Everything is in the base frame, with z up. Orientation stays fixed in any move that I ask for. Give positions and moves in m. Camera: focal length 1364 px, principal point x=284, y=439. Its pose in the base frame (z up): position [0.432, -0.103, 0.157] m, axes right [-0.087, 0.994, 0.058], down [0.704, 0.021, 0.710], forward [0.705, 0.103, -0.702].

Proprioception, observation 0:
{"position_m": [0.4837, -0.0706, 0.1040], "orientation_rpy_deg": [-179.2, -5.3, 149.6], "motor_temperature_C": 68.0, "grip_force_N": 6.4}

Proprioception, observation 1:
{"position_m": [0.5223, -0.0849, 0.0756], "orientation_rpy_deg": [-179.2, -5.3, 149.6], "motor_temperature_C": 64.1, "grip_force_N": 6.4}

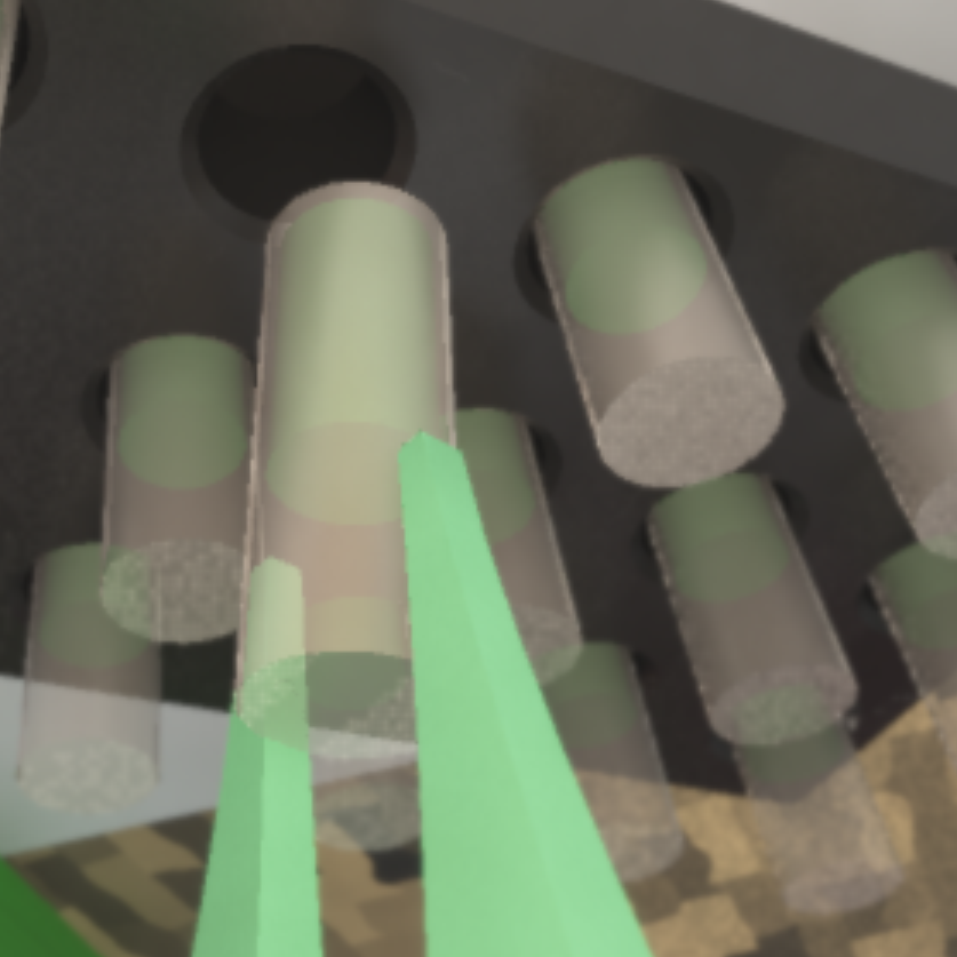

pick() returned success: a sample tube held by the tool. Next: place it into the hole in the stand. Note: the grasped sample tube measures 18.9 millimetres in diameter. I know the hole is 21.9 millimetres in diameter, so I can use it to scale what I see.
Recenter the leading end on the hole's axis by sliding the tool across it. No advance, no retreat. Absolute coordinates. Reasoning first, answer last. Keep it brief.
Now at [0.5223, -0.0849, 0.0756]
Move by [-0.0034, -0.0057, 0.0000]
x: 0.5223 - 0.0034 = 0.5189
y: -0.0849 - 0.0057 = -0.0906
z: 0.0756 + 0.0000 = 0.0756
So: [0.5189, -0.0906, 0.0756]
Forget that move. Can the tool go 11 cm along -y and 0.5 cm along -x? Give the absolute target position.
[0.5173, -0.1949, 0.0756]
